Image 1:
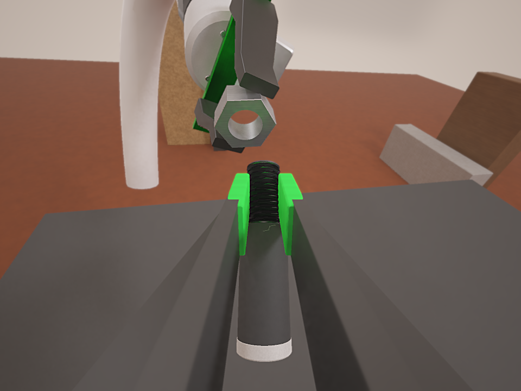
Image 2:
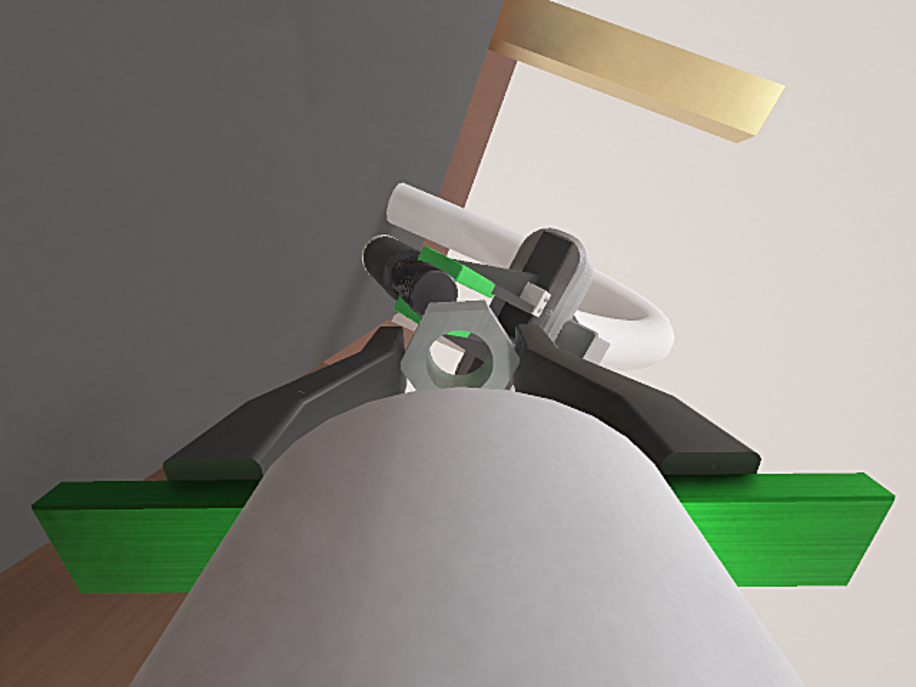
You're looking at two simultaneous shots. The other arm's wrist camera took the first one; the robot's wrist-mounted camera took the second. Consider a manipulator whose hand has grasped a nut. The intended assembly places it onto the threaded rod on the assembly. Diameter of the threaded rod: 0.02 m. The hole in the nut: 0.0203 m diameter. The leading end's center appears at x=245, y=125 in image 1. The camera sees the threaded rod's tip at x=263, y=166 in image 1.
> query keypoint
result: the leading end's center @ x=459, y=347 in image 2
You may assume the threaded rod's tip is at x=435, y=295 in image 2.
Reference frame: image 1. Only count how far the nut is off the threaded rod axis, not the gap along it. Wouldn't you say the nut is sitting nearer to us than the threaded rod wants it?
Yes
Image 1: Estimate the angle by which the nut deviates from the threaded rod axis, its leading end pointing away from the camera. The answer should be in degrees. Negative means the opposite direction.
-22
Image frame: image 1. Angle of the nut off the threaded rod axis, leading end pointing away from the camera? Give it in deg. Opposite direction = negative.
-22
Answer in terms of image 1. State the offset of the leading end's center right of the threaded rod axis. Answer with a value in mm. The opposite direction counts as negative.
-11
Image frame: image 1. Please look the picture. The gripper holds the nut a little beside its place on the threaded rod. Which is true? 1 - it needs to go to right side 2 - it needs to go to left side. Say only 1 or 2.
1
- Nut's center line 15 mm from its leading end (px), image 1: x=244, y=112
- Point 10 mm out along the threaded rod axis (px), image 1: x=263, y=151
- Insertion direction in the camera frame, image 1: [0.00, 0.96, -0.29]
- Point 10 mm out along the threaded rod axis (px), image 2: x=444, y=302
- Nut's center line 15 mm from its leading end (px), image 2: x=459, y=361
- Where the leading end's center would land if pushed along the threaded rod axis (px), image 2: x=437, y=326
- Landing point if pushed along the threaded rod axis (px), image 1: x=244, y=162
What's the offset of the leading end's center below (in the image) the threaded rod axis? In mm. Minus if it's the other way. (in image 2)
12
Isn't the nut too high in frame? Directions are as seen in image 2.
No
